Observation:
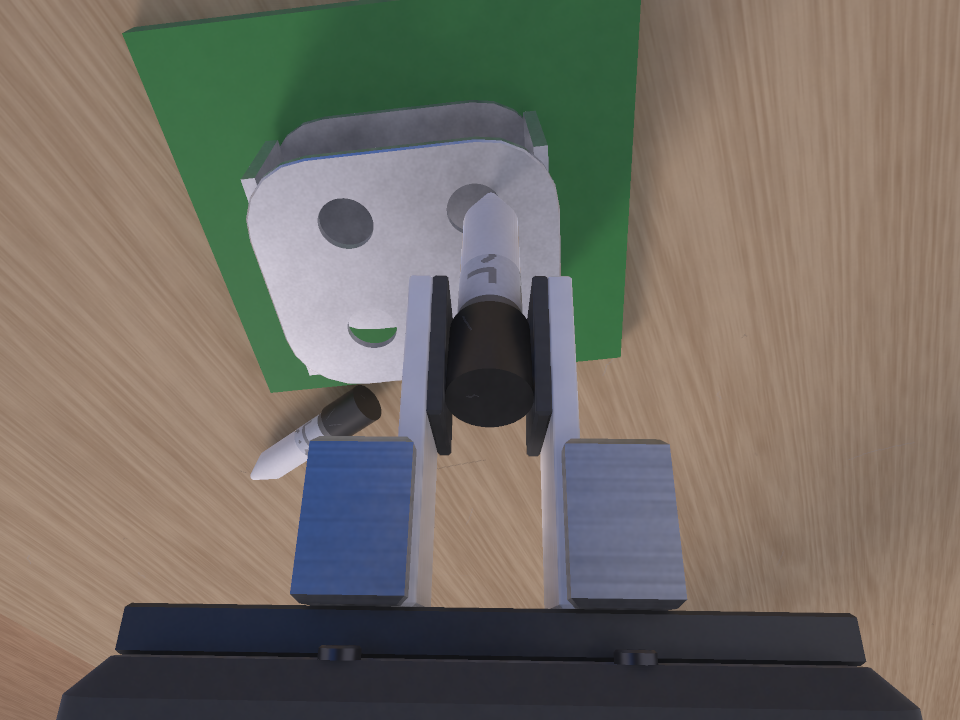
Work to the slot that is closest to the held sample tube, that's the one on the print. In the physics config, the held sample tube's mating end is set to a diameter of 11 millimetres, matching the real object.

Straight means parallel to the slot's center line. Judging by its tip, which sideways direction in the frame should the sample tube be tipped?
Left

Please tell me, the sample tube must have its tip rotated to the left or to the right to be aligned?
To the left.

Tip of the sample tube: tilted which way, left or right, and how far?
4° to the right

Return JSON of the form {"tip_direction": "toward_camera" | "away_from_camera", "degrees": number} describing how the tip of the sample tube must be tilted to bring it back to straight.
{"tip_direction": "away_from_camera", "degrees": 6}

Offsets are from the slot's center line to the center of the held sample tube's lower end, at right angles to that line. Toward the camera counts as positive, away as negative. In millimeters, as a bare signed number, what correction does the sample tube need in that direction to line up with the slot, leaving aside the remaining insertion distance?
-2.9

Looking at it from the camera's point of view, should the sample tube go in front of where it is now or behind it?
behind

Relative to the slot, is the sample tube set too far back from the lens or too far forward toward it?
Too far forward toward the lens, 2.9 mm.

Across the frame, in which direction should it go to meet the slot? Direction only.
left
